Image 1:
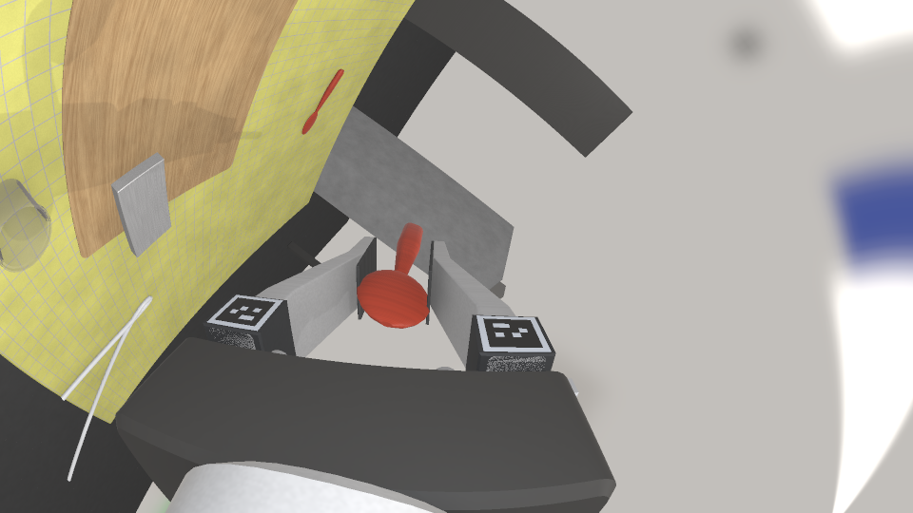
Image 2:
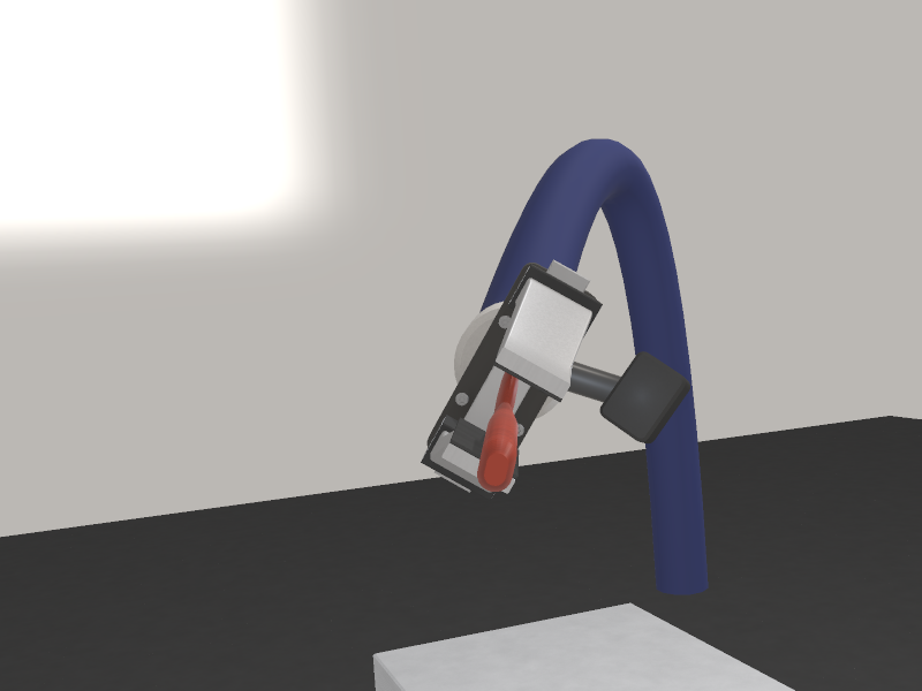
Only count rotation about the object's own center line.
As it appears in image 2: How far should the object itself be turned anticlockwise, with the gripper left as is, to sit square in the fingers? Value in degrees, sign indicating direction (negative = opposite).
-16
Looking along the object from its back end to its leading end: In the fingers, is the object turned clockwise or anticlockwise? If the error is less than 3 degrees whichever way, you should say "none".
Clockwise
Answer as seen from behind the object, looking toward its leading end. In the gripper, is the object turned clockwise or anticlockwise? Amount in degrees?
Clockwise, 16 degrees
